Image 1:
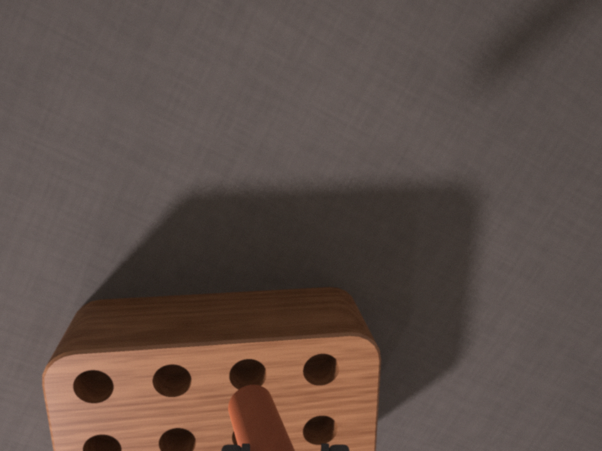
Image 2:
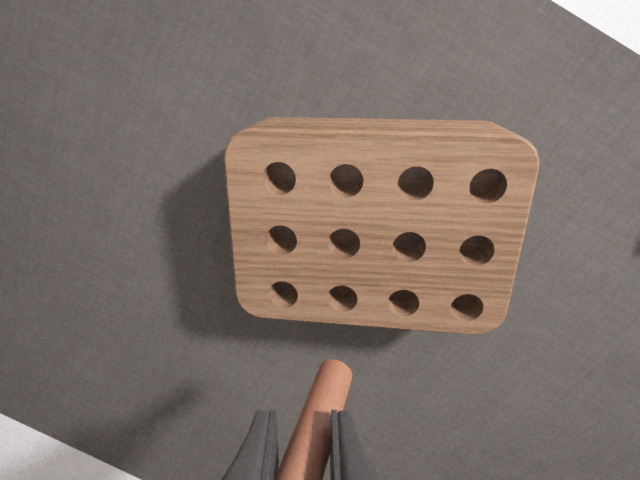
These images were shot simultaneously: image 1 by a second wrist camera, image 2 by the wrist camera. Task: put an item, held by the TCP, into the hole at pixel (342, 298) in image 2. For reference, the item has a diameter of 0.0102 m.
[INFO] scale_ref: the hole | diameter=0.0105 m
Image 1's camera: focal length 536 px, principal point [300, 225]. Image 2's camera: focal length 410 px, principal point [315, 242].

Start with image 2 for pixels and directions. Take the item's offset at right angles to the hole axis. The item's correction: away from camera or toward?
Toward the camera.

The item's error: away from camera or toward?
Away from the camera.

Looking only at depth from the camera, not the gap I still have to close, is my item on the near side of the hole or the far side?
It's on the far side.

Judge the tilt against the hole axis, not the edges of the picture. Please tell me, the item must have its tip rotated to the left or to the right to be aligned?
To the left.

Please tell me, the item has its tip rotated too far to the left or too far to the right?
Too far to the right.

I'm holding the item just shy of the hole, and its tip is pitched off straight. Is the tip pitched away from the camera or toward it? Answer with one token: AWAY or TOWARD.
TOWARD

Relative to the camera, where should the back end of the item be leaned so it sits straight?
Toward the camera
